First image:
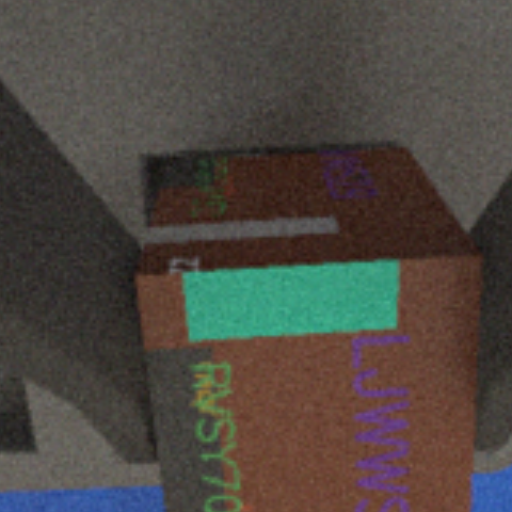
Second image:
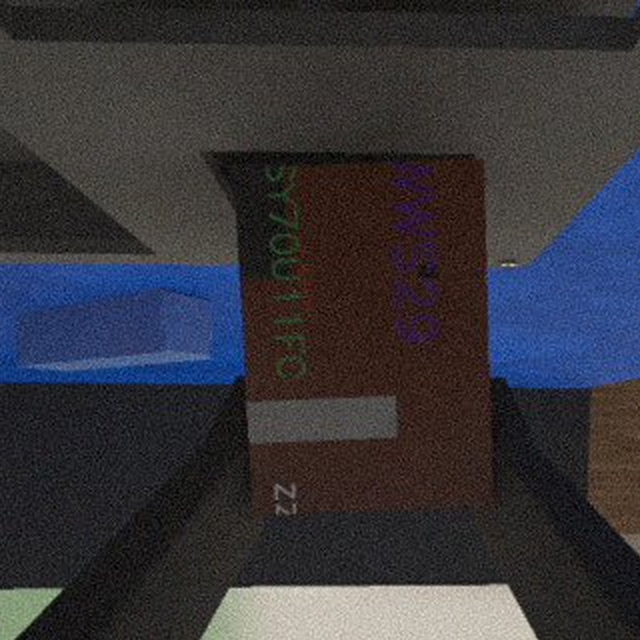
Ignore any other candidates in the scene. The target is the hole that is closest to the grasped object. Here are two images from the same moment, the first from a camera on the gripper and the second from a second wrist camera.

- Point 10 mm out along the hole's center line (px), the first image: (273, 293)
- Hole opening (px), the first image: (274, 270)
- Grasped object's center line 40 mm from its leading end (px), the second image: (370, 446)
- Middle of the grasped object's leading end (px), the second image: (360, 209)
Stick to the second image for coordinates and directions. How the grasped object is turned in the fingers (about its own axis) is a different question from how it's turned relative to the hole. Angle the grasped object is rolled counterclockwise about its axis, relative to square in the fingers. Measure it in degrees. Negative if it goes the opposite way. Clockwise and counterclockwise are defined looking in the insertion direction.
0
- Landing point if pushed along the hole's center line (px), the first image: (293, 266)
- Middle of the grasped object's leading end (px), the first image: (293, 268)
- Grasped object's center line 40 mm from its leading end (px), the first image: (310, 382)
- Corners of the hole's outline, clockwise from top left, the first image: (145, 159), (391, 148), (391, 370), (170, 379)
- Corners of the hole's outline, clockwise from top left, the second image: (207, 153), (467, 157), (438, 239), (256, 237)
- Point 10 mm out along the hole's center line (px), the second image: (343, 264)
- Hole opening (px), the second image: (343, 204)
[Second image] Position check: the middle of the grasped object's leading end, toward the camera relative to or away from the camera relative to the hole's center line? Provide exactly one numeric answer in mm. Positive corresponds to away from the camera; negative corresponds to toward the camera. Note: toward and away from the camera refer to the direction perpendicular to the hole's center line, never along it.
-0.7
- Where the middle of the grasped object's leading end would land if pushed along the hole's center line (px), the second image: (360, 203)
